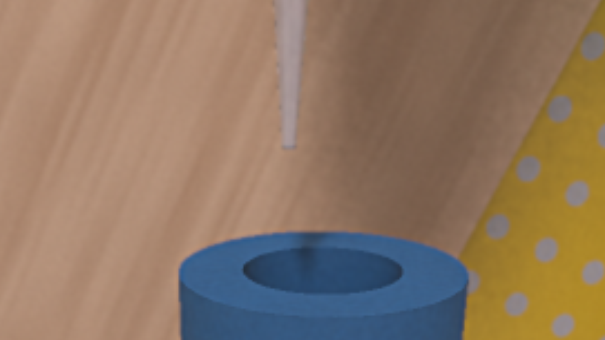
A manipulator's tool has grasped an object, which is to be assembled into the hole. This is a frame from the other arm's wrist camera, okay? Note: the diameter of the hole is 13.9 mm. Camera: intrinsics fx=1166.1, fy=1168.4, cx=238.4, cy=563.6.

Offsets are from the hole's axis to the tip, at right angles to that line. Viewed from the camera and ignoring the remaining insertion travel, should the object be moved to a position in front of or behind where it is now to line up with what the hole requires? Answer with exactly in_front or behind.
behind
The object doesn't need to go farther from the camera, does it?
Yes, it does.
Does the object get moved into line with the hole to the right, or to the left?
right
